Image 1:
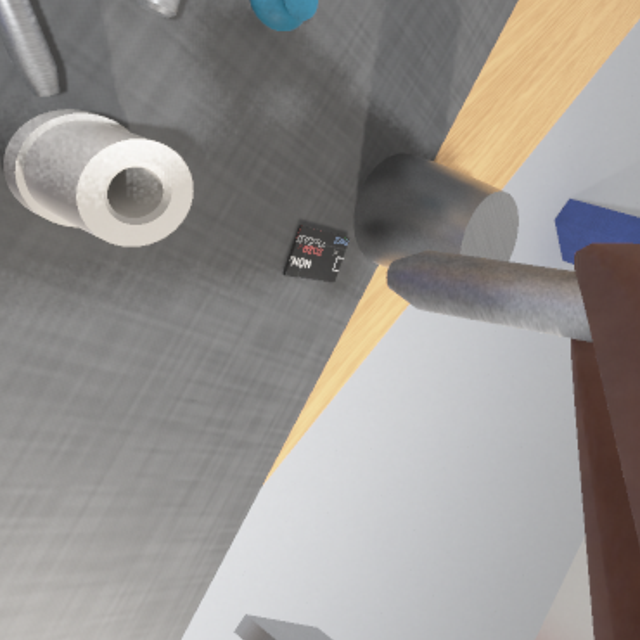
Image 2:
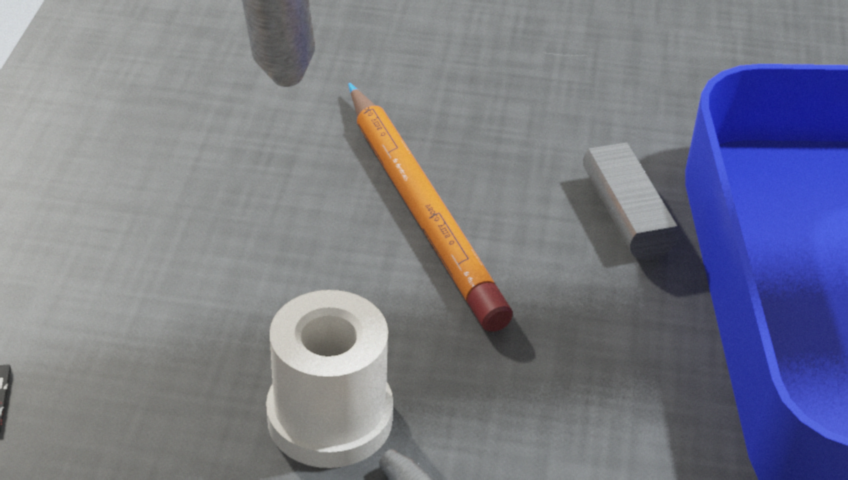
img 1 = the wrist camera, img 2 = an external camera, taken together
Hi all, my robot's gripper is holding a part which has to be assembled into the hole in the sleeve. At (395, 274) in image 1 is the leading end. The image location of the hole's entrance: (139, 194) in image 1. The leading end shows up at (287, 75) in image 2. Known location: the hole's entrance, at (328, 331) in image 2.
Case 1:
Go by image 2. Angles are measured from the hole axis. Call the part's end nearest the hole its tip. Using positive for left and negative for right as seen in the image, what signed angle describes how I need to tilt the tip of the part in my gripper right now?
5°

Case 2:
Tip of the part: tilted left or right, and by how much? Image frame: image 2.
Right by 5°

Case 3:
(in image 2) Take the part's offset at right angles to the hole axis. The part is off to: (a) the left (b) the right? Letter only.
a

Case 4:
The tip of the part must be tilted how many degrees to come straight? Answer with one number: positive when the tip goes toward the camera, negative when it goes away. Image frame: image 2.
+10°

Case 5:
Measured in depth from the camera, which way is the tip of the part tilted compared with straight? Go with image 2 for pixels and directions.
Away from the camera

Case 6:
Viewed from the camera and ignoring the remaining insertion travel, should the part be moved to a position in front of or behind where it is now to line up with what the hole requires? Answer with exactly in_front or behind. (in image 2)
behind

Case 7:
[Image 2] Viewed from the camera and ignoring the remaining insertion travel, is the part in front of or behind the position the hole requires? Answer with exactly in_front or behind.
in_front
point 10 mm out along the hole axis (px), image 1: (159, 202)
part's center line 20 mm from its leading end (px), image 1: (469, 287)
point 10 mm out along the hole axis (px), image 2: (328, 306)
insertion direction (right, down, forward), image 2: [-0.03, 0.73, 0.68]
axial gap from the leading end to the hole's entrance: 89.9 mm
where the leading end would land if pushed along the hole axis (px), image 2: (297, 344)
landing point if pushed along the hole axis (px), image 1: (172, 187)

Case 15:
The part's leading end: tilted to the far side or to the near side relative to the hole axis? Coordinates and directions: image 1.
near side
